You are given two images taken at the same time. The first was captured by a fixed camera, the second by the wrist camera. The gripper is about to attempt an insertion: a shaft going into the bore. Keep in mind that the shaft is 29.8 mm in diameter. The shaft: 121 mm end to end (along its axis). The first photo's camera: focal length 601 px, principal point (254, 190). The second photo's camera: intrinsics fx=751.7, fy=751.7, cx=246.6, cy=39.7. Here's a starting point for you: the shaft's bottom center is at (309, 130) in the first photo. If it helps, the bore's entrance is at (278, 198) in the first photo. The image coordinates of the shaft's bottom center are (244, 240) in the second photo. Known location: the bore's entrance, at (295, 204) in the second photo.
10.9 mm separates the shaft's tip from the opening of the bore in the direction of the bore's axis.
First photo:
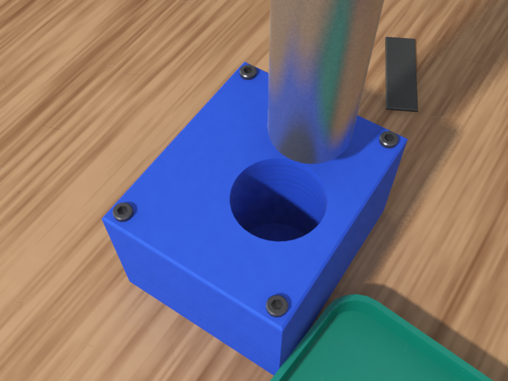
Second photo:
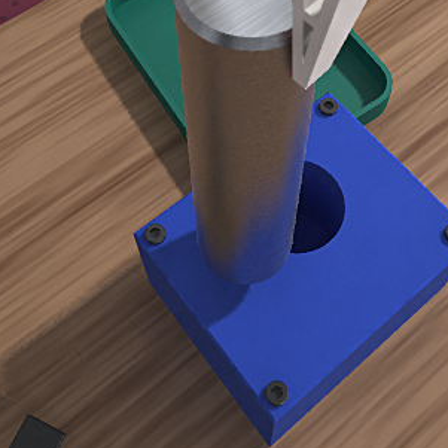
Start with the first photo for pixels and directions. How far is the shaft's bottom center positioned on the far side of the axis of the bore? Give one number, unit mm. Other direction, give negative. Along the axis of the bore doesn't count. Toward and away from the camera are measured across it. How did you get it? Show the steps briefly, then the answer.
The first photo: bottom at (309, 130), bore at (278, 198)
The second photo: bottom at (244, 240), bore at (295, 204)
Let g be the gap along the axis, d the offset away from the first photo's camera, and s the offset to the right in the first photo
s ≈ 9.0 mm
In the first photo it looks 24.2 mm out along the axis: 0.53 g + 0.85 d - 0.03 s = 24.2
In the second photo it looks -13.3 mm out along the axis: 0.39 g - 0.89 d + 0.23 s = -13.3
Solving: g = 10.8 mm, d = 22.0 mm
Answer: 22.0
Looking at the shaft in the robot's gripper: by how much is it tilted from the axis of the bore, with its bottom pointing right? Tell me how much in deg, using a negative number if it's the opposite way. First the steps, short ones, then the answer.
Bottom at (309, 130)
50 mm back along its center line: (322, 26)
If it were straight, that would be at (321, 20)
The difference has a component of 1.4 px right
At about 3.57 px/mm, that's 1.4 / 3.57 = 0.4 mm
Its top leans asin(0.4 / 50) = 0° that way
Answer: 0
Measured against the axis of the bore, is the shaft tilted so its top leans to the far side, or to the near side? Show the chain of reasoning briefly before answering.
Bottom at (309, 130)
50 mm back along its center line: (322, 26)
If it were straight, that would be at (321, 20)
The difference has a component of 5.9 px to the near side
At about 2.46 px/mm, that's 5.9 / 2.46 = 2.4 mm
Its top leans asin(2.4 / 50) = 3° that way, so its bottom points to the far side
Answer: Near side
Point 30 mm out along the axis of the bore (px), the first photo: (280, 146)
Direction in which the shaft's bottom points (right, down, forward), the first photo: [0.01, 0.50, 0.87]
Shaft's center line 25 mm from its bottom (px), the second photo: (245, 205)
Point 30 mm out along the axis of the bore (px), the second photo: (300, 165)
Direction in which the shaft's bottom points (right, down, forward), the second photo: [-0.01, 0.61, 0.79]
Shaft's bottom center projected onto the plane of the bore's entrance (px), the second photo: (244, 252)
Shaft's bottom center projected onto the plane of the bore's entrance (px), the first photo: (307, 149)
